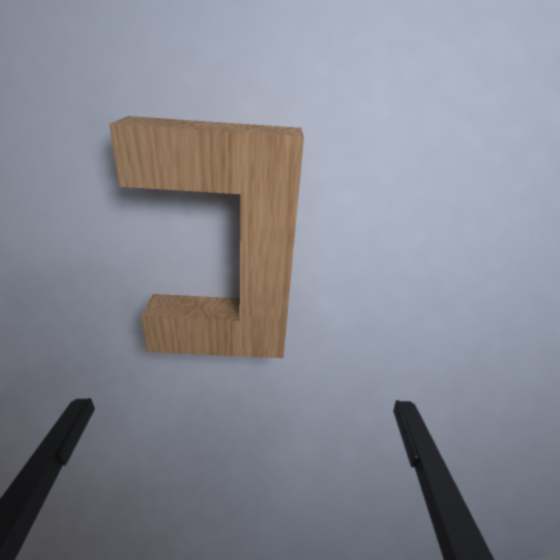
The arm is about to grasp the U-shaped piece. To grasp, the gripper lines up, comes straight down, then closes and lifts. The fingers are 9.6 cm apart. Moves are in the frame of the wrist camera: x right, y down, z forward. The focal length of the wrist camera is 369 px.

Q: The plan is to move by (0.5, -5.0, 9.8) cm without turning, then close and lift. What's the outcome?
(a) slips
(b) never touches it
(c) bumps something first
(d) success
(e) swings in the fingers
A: d

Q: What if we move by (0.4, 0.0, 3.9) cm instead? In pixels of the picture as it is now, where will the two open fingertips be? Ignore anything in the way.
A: (150, 372) and (376, 374)

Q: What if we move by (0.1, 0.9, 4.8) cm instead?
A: (150, 386) and (363, 388)
